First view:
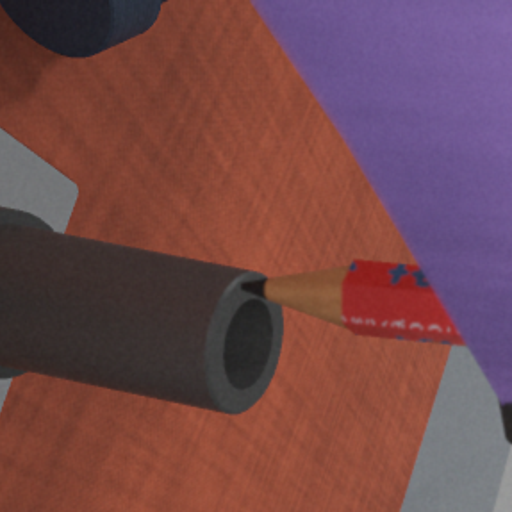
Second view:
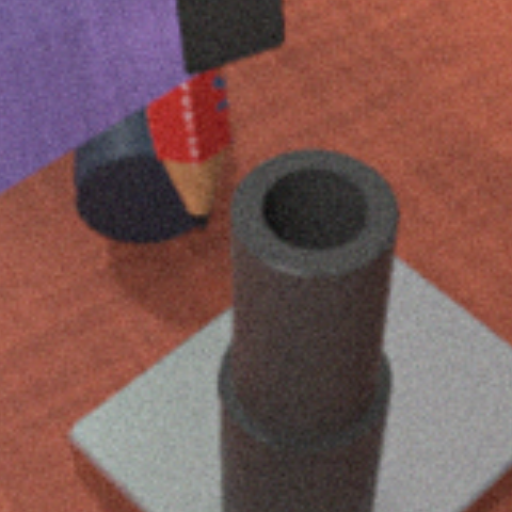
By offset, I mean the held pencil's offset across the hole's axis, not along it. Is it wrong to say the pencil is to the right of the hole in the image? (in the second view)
Yes
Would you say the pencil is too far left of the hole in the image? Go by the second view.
Yes
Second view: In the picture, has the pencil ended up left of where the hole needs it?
Yes
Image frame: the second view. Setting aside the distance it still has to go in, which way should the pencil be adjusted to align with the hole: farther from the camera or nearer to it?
Farther
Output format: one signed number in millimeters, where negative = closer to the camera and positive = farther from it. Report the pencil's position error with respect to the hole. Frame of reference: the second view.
-7.1
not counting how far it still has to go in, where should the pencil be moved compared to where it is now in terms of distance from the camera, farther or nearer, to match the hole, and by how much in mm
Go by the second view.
farther, 7.1 mm
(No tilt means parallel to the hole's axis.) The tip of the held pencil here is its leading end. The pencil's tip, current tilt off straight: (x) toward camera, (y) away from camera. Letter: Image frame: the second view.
x
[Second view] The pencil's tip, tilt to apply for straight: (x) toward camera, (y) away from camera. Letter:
y
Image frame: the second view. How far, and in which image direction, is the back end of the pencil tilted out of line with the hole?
4° to the left
